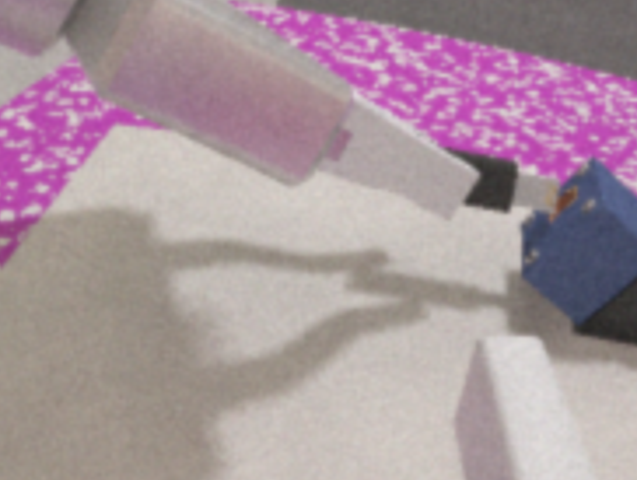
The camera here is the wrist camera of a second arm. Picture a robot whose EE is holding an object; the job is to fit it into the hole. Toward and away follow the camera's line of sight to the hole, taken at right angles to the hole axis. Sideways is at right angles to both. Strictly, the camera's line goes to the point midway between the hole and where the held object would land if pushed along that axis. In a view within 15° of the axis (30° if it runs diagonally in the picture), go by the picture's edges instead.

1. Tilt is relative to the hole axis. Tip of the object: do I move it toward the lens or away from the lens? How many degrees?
Away from the lens, 11°
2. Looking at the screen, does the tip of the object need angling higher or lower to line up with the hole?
Lower
